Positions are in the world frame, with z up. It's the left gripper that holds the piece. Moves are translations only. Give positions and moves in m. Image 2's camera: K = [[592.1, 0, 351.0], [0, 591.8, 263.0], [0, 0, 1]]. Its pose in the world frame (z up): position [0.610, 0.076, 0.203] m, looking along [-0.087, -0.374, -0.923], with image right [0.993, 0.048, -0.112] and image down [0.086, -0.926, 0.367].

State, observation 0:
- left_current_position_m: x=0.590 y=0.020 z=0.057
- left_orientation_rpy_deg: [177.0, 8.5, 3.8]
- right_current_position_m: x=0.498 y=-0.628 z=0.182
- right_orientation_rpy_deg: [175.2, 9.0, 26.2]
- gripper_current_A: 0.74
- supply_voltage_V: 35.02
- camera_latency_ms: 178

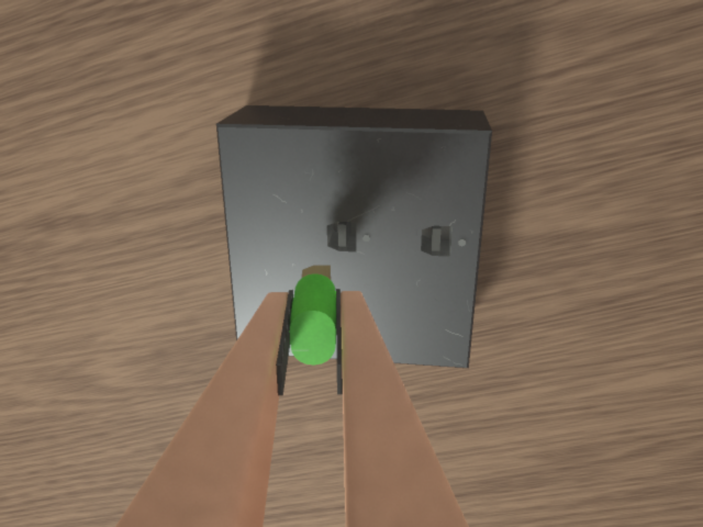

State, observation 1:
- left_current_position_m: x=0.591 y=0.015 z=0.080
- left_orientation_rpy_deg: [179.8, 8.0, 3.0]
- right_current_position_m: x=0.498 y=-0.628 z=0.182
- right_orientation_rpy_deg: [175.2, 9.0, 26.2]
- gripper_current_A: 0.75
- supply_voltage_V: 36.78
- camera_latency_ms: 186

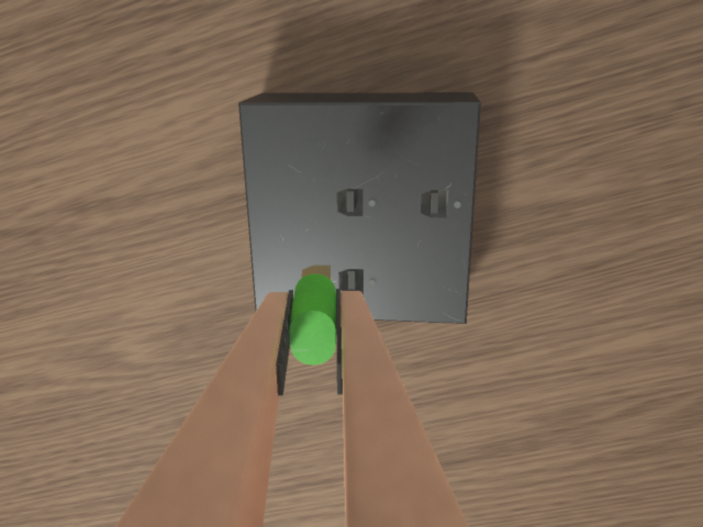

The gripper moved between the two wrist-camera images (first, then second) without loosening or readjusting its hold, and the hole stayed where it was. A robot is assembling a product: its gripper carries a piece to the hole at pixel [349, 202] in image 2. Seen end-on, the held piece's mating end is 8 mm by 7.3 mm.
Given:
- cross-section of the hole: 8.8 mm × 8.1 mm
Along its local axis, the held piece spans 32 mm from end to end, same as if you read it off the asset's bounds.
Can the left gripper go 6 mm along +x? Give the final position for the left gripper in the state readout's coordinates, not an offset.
x=0.597 y=0.015 z=0.080
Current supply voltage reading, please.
36.78 V
